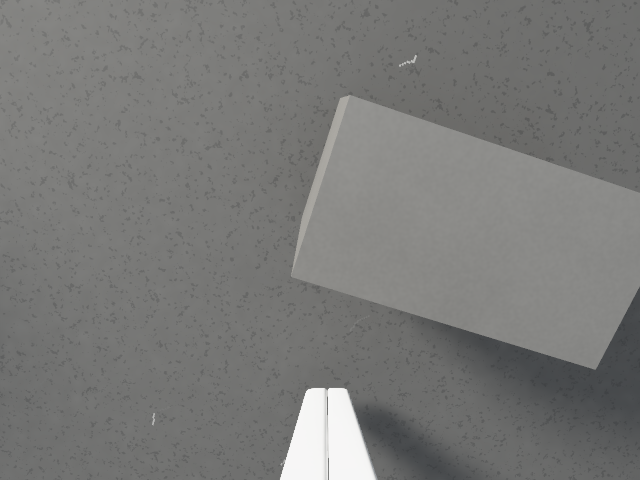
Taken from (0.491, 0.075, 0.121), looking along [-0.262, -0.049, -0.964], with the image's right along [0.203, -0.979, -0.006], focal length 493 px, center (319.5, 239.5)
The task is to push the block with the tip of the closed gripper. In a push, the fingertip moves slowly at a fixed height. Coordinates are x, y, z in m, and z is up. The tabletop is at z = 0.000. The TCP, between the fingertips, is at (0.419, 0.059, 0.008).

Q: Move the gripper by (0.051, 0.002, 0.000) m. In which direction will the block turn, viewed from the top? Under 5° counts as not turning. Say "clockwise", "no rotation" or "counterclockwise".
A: clockwise

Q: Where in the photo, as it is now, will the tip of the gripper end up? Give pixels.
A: (362, 207)
